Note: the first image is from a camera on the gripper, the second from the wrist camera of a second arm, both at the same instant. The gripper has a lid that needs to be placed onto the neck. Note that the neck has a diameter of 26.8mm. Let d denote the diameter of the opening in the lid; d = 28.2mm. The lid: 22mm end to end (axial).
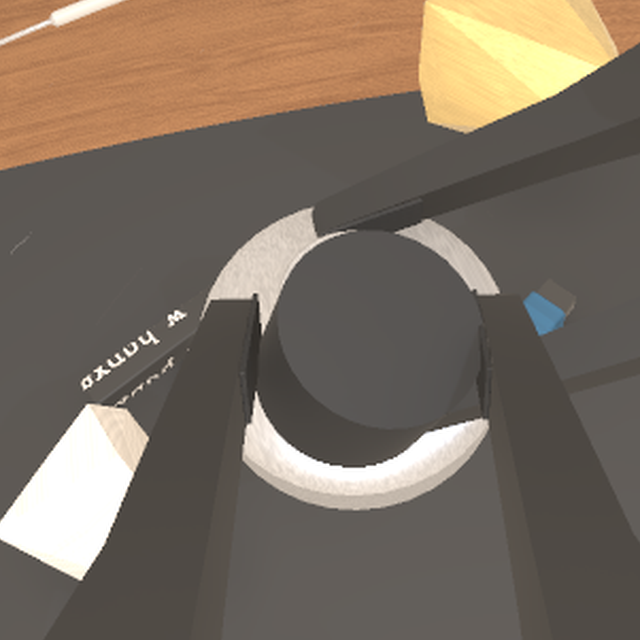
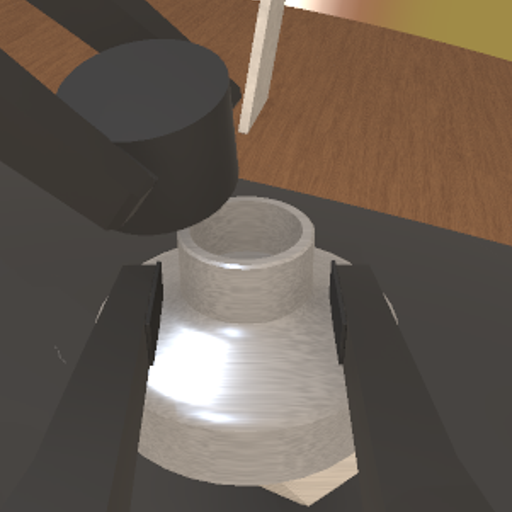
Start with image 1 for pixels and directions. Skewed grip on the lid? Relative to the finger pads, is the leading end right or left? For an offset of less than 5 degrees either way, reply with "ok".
Left

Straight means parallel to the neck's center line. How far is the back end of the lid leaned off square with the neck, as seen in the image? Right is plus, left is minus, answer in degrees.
15.6°

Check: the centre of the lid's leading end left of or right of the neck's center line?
Left

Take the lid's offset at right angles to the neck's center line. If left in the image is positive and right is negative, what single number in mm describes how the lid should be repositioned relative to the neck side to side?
-1.8 mm

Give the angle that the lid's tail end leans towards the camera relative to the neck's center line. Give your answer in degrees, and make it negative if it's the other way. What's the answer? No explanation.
-0.4

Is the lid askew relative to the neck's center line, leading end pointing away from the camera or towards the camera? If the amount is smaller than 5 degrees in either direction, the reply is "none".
none

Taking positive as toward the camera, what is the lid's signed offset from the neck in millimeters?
+18.3 mm

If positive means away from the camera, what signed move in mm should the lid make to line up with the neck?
+18.3 mm
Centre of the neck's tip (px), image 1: x=351, y=294
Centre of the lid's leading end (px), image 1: x=346, y=377
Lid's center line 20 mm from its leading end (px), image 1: x=379, y=331
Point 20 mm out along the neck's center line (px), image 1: x=348, y=245
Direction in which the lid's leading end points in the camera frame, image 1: [-0.29, 0.35, 0.89]
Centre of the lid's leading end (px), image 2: x=159, y=178
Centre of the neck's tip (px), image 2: x=246, y=228
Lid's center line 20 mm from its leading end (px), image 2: x=142, y=96
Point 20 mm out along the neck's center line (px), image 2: x=245, y=133
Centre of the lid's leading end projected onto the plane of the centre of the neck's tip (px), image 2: x=161, y=211
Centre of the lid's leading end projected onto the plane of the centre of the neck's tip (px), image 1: x=348, y=391
